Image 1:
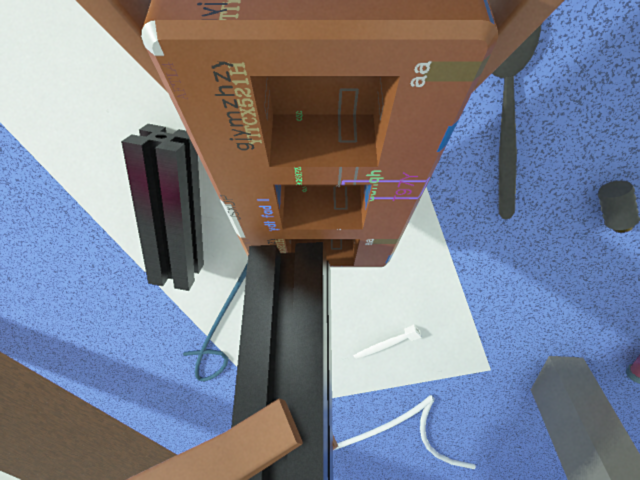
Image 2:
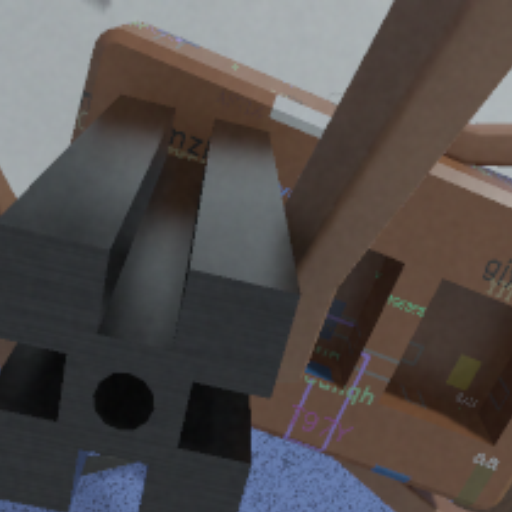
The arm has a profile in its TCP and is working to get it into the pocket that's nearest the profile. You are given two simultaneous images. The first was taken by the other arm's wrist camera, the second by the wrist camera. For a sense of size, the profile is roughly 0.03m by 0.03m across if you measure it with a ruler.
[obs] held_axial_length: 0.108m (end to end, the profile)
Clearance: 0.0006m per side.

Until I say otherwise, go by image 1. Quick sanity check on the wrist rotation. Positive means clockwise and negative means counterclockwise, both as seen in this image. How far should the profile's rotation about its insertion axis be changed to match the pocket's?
7°
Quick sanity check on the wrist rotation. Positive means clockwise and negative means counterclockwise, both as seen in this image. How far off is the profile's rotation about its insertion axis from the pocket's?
-7°
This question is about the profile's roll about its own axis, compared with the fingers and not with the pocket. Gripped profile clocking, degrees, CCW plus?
-11°
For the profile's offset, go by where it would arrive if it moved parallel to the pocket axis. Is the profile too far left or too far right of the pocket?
left
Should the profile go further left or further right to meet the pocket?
right
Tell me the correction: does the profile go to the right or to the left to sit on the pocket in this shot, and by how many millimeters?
To the right, 12.9 millimeters
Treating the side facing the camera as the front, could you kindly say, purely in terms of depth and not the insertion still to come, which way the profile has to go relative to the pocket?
Toward the back
